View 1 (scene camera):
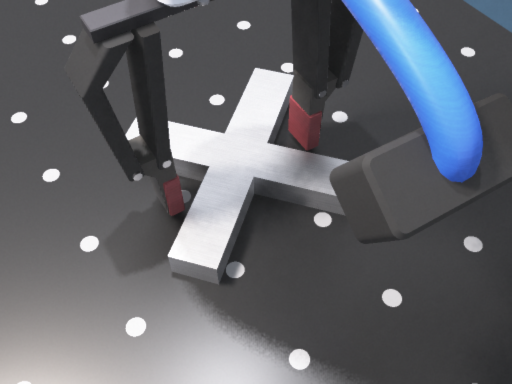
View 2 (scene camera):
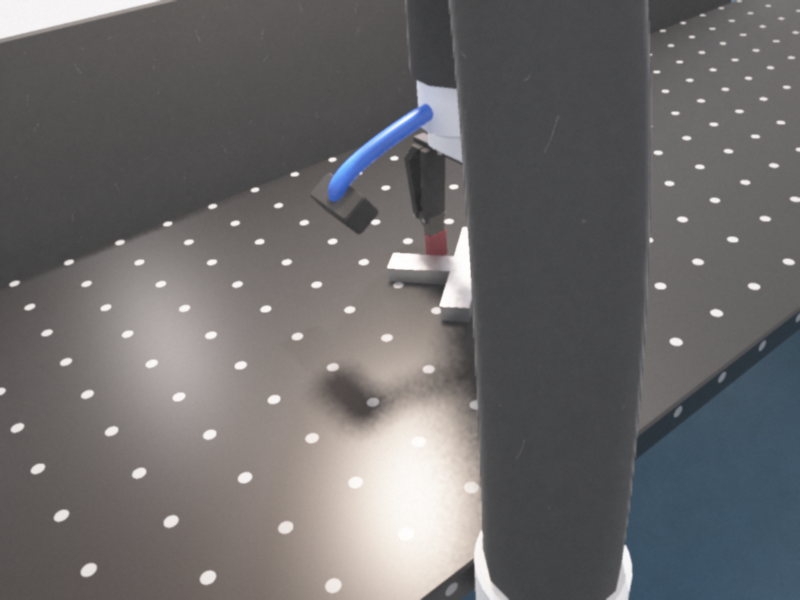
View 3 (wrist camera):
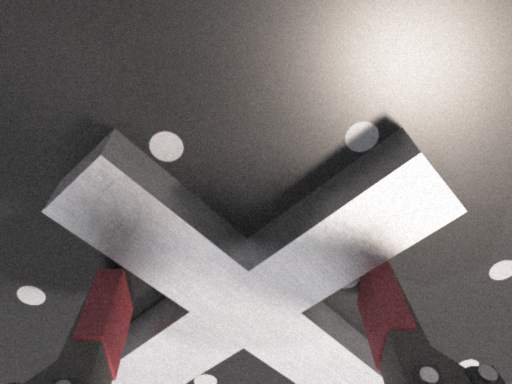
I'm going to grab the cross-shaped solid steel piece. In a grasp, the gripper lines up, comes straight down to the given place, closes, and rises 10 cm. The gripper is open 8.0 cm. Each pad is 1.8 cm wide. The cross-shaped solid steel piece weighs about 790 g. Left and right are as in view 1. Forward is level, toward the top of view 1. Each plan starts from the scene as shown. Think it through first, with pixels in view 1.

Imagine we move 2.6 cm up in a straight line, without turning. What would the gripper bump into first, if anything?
Path of the gripper's tip: (239, 167) to (237, 136)
Height above the table: 0.4 cm to 3.0 cm
Nothing is in the way.
Answer: Nothing

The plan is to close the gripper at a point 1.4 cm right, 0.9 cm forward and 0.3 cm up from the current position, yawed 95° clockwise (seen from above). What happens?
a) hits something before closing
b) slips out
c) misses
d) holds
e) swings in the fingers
Open fingertips: (234, 108) and (297, 200)
Their height above the table: 0.7 cm
Way in: a finger hits the cross-shaped solid steel piece at (315, 186).
Answer: a
